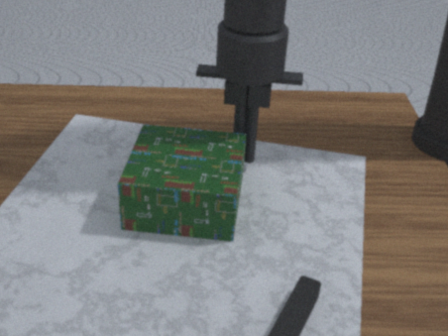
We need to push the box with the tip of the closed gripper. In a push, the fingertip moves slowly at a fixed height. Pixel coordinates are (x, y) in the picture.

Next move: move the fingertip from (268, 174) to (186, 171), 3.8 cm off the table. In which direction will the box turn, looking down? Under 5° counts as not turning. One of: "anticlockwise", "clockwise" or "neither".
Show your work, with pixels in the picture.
In the picture, it goes mostly left.
The center of mass is at (185, 180). Projected to the push's height, it's at (185, 172).
The push's line passes through the center of mass.
Pushing left, through the center of mass, slides it with almost no turn.
Answer: neither
